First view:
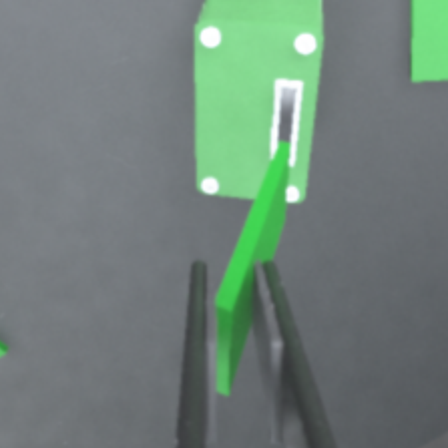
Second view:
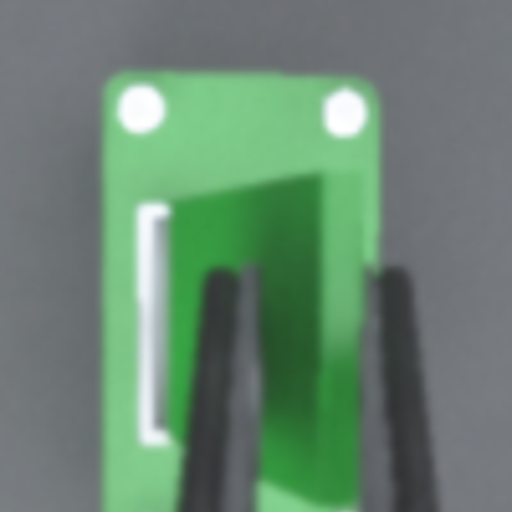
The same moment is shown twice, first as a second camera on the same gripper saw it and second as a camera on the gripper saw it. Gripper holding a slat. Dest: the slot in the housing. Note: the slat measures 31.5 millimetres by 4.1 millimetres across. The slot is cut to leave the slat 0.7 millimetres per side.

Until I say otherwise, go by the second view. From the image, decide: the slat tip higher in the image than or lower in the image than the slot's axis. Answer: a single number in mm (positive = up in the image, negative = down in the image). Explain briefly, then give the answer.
Tip at (181, 320), slot at (169, 324)
Gap along the axis ≈ 28.0 mm
Pushed straight in, it lands at (169, 317)
Its miss has a component of 6.3 px up in the image
Scale that way ≈ 6.62 px/mm
Offset = 6.3 / 6.62 = 1.0 mm
So: 1.0
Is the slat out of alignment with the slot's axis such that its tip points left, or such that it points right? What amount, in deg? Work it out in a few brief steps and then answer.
Tip at (181, 320)
50 mm back along its center line: (306, 335)
If it were straight, that would be at (213, 328)
The difference has a component of 93.8 px right
At about 10.03 px/mm, that's 93.8 / 10.03 = 9.4 mm
Its back end leans asin(9.4 / 50) = 11° that way, so its tip points left
So: 11° left
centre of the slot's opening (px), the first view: (285, 125)
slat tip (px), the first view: (281, 182)
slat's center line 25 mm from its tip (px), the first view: (261, 239)
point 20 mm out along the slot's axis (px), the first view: (283, 163)
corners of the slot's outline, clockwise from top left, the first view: (280, 86), (297, 87), (290, 162), (274, 161)
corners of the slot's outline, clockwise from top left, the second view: (150, 214), (187, 214), (187, 432), (150, 433)
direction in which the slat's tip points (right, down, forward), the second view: [-0.33, -0.05, 0.94]
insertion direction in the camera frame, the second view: [-0.15, -0.04, 0.99]
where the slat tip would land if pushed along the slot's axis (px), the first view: (285, 128)
